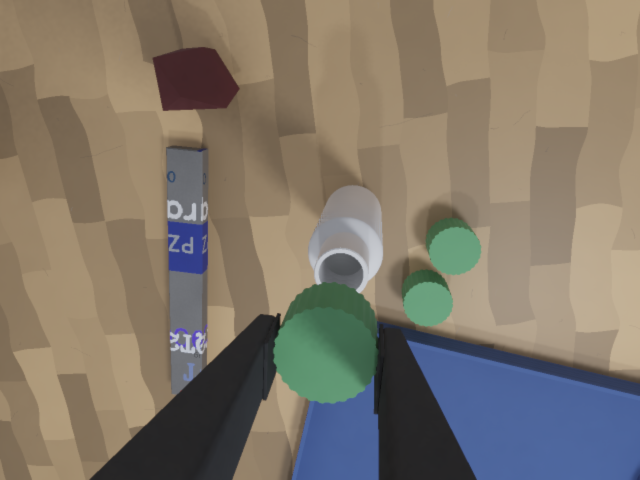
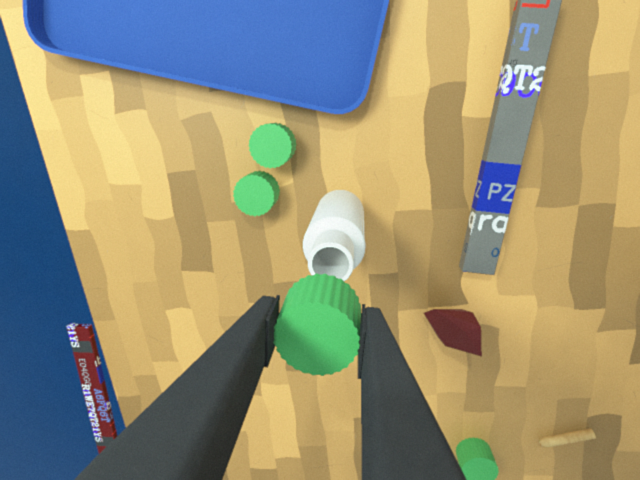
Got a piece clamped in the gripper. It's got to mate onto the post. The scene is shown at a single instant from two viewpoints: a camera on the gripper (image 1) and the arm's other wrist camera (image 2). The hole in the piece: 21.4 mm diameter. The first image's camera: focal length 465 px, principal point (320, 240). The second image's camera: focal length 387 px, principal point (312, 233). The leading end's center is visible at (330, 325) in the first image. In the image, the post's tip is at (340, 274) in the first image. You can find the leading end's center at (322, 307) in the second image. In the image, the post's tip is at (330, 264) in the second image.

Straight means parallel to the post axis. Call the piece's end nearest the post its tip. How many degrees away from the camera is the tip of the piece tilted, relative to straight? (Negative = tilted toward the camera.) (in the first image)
4°

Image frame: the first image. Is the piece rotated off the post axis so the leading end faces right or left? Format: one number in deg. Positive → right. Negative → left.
-1

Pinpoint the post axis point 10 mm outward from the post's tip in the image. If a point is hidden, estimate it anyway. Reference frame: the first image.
(338, 285)

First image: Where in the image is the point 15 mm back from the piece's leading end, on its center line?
(326, 351)

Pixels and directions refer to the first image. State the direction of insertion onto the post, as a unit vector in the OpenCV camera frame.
[0.11, -0.30, 0.95]

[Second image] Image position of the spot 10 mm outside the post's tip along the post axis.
(328, 273)

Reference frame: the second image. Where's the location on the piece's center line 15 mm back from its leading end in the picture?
(316, 335)

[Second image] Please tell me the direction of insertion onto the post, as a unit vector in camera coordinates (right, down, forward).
[0.11, -0.30, 0.95]

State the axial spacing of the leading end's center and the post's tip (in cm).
3.81 cm

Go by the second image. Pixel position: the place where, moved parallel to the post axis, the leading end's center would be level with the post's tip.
(330, 264)

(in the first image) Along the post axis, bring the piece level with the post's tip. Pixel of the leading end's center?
(340, 274)

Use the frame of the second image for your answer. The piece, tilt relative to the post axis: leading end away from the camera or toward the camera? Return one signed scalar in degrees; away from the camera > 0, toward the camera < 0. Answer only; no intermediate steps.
-4

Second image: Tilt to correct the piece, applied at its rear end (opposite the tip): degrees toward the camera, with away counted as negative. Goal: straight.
4°
